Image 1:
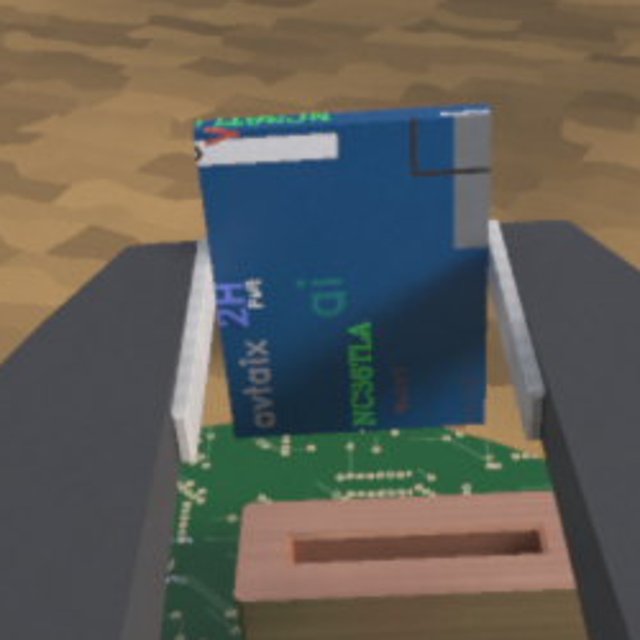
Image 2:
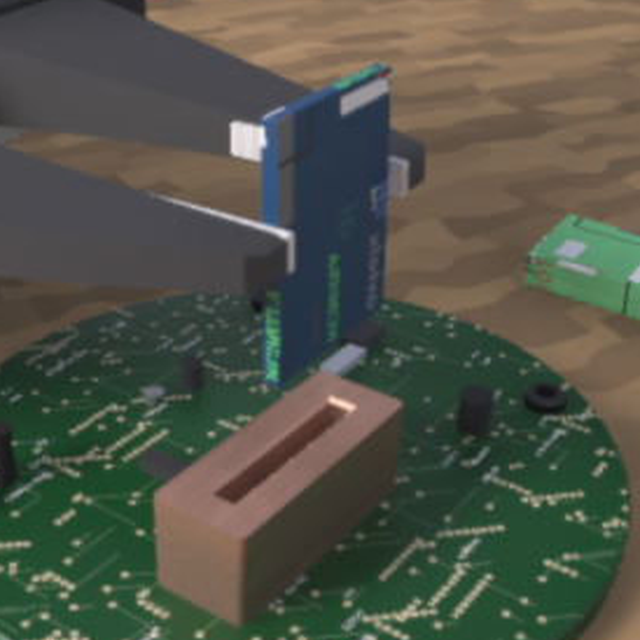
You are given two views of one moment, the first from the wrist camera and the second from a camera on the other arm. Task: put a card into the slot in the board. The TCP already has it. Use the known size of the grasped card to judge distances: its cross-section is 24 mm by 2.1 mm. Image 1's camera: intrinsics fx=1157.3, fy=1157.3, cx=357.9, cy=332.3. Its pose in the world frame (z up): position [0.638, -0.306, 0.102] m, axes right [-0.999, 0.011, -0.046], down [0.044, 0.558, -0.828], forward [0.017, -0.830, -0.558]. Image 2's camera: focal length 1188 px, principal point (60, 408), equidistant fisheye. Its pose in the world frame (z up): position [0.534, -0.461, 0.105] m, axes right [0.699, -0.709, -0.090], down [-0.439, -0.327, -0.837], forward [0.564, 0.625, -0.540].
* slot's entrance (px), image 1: (415, 543)
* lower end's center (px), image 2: (326, 343)
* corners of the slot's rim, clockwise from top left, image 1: (291, 536), (538, 526), (543, 549), (290, 560)

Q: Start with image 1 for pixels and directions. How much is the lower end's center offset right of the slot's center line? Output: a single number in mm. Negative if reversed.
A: -5.0

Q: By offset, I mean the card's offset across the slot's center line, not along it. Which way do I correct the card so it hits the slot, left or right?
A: right
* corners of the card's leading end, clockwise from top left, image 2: (263, 383), (368, 302), (383, 307), (278, 389)
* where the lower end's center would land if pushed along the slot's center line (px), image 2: (323, 435)

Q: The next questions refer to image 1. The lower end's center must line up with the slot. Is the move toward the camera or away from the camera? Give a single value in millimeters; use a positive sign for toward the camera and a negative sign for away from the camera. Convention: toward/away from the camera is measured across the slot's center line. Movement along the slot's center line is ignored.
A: +2.4

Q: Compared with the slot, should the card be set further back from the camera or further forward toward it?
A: Further forward

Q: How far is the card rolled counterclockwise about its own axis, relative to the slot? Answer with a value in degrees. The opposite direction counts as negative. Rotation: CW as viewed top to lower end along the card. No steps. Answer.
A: +1
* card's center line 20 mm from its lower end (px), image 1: (349, 245)
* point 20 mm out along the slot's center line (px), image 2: (286, 305)
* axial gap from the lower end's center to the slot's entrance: 13.4 mm
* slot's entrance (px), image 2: (285, 446)
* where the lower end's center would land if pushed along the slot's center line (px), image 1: (365, 528)
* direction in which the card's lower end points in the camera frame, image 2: [0.09, 0.84, 0.54]
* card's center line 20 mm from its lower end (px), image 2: (329, 190)
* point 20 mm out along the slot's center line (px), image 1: (411, 383)
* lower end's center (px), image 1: (359, 426)

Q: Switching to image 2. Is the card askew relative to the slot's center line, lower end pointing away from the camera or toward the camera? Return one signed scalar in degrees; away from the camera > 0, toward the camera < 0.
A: 0
